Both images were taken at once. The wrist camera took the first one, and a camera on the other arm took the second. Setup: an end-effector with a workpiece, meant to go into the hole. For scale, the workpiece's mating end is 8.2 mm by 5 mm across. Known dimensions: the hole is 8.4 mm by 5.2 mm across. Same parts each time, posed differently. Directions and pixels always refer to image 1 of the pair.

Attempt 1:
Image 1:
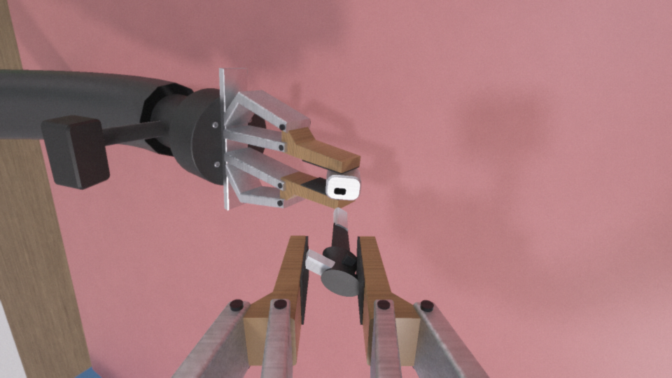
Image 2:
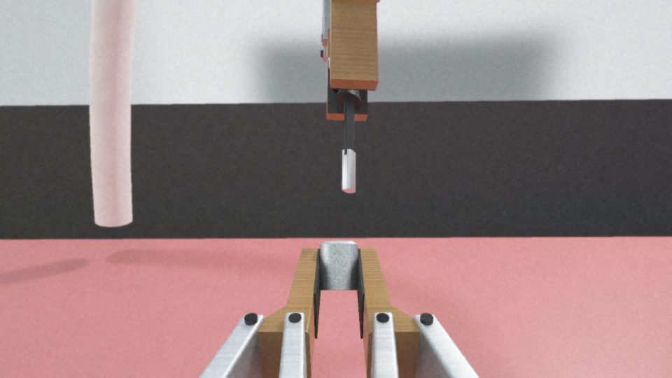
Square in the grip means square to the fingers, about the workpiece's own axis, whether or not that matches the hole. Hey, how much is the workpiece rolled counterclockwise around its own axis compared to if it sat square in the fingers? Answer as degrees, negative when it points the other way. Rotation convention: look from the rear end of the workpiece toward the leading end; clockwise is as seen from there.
-31
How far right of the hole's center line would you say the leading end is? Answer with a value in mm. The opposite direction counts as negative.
-0.1
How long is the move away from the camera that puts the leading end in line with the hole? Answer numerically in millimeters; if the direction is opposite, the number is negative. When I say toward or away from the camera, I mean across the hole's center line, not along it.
-2.8
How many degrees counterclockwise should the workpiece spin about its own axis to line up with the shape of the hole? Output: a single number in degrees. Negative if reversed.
26
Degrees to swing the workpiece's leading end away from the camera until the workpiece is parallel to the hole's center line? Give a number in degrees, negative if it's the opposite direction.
1
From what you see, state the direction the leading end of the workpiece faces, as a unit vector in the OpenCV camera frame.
[0.00, -0.42, 0.91]

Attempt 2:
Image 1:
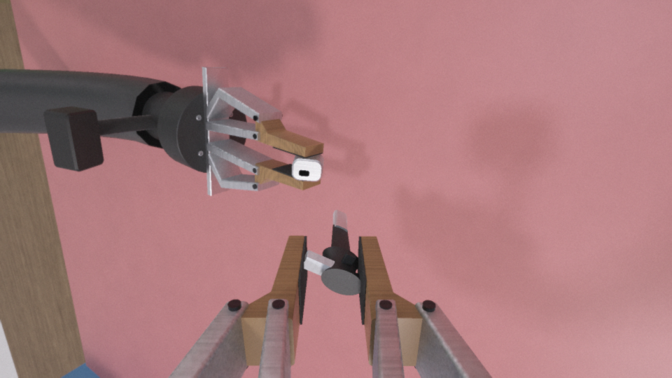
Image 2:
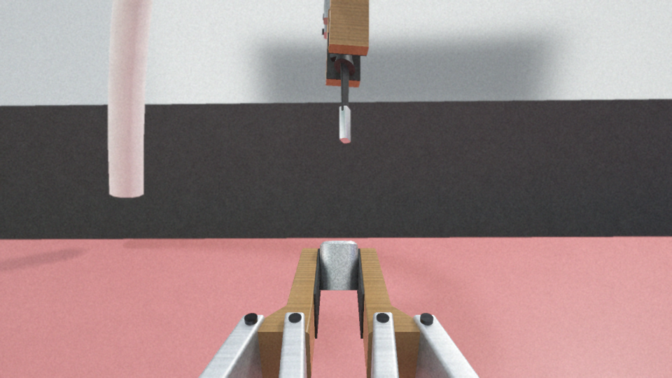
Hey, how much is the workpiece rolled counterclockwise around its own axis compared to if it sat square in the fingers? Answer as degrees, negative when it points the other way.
-27
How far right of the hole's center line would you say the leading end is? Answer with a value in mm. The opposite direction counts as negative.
26.8
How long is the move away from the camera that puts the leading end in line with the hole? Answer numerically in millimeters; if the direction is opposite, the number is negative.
-1.3
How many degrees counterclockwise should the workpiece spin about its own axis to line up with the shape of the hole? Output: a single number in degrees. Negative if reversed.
22
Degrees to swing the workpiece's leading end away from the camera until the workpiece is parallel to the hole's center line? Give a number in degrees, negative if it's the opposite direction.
0
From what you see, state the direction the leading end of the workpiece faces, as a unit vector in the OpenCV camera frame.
[-0.01, -0.39, 0.92]

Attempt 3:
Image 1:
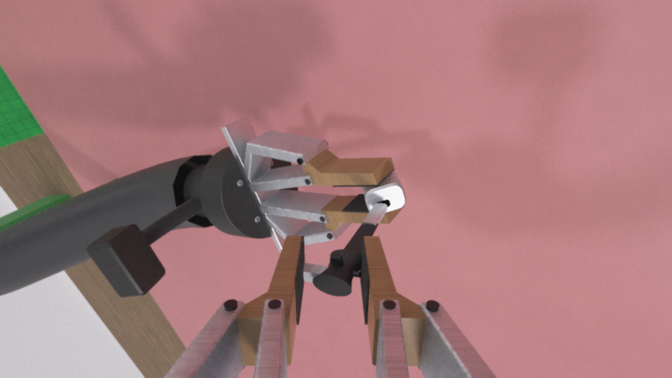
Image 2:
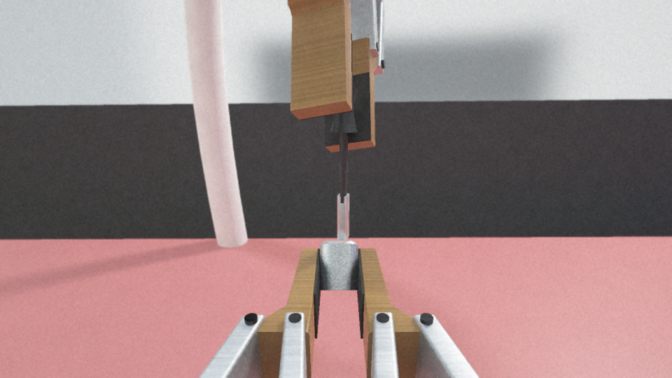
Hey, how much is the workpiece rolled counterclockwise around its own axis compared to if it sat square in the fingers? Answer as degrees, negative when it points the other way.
13
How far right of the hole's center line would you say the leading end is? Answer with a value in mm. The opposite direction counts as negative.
-1.8
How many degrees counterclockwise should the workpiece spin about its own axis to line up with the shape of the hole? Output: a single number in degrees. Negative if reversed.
8
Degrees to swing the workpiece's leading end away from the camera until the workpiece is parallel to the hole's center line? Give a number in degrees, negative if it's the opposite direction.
1
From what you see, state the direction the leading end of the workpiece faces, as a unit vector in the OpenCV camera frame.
[0.41, -0.50, 0.76]

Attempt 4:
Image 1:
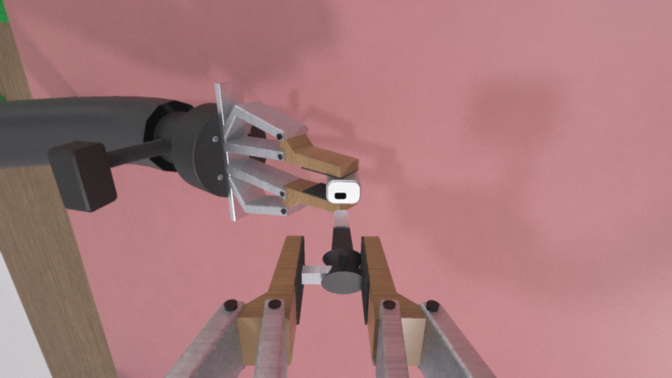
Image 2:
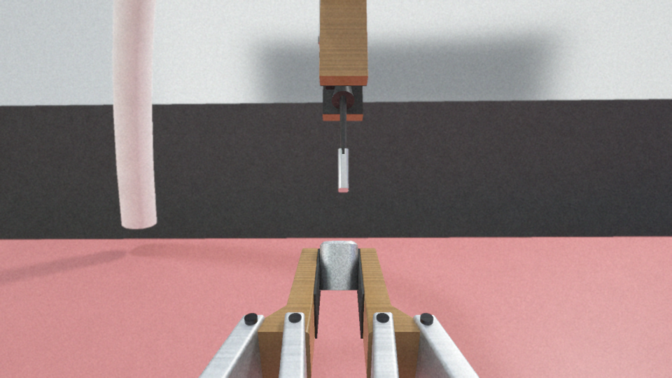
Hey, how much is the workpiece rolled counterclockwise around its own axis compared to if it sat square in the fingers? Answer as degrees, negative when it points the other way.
0
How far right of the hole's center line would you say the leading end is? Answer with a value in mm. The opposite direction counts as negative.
0.0
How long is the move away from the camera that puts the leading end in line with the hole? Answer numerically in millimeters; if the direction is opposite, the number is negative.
0.0
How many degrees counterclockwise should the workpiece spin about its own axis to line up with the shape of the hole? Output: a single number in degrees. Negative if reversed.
0
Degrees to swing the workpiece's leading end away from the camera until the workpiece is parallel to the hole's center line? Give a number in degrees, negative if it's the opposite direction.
0
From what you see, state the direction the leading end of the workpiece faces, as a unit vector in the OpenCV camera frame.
[-0.01, -0.41, 0.91]

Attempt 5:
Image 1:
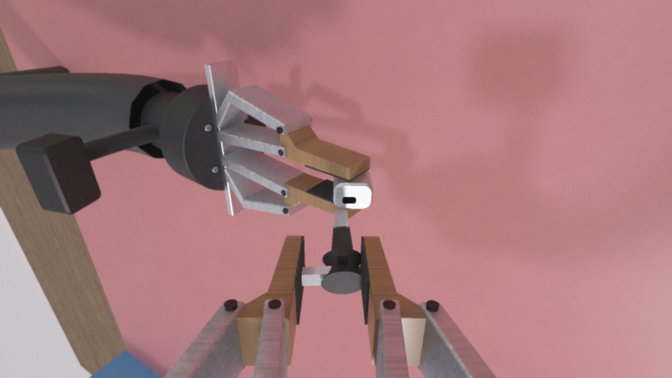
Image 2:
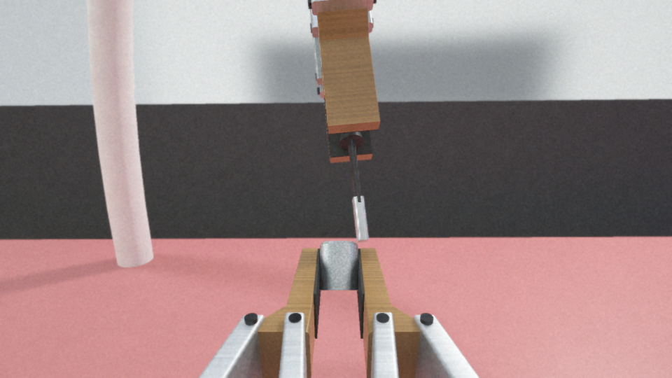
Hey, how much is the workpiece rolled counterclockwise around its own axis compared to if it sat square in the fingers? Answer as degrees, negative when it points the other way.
3
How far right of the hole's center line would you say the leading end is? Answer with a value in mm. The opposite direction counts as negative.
-5.4
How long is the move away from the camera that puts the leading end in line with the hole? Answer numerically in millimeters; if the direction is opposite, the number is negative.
-8.7
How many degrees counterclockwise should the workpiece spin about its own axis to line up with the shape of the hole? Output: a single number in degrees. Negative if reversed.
-3
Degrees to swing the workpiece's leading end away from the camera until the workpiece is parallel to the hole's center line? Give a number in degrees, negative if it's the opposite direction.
-6
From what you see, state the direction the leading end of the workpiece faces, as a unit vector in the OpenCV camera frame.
[-0.01, -0.41, 0.91]

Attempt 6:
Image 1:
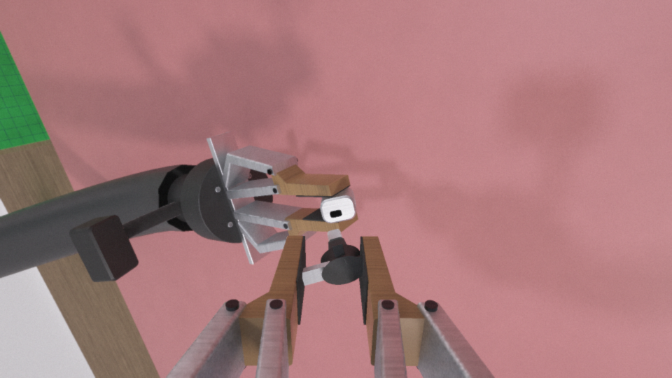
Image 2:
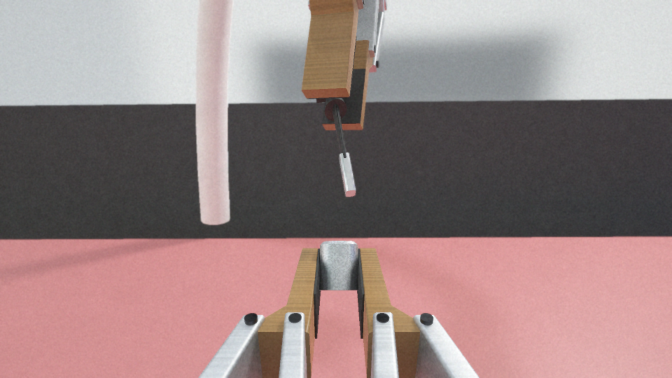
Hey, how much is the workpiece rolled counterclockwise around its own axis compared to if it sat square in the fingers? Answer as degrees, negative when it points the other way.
15
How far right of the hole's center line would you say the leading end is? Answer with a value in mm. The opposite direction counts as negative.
-0.3
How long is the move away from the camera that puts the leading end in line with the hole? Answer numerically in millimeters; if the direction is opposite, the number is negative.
-3.9
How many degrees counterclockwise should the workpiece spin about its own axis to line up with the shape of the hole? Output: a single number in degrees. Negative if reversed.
-1
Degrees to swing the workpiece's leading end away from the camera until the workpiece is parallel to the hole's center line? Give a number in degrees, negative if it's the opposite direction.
-11
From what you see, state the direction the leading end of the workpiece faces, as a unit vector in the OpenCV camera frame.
[-0.08, -0.14, 0.99]
